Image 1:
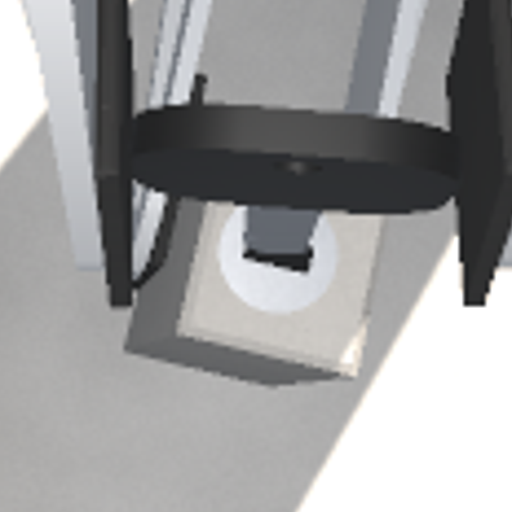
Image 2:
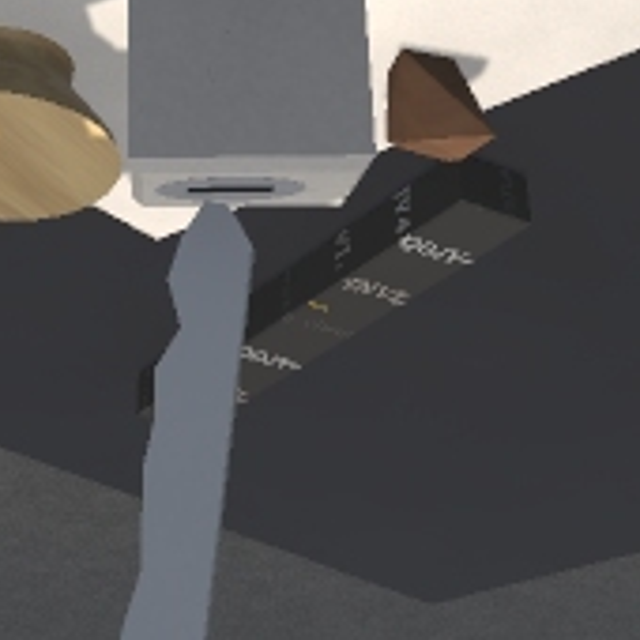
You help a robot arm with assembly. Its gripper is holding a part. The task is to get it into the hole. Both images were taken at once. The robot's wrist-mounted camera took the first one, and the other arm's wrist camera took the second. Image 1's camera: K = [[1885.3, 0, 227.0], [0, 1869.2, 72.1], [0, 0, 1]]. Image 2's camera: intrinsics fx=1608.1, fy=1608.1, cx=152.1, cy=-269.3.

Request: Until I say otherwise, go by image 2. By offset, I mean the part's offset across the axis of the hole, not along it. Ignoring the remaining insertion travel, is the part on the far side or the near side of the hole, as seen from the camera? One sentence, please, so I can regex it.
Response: It is on the near side.
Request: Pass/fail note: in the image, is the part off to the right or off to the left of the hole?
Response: Off to the left
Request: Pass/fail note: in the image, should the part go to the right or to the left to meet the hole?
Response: To the right
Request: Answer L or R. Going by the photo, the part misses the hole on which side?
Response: L
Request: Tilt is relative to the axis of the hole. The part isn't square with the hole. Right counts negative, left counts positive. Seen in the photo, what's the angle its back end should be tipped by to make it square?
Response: -9°
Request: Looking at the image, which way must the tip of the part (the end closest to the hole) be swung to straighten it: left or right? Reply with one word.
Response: left
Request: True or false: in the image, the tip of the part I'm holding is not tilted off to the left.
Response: True
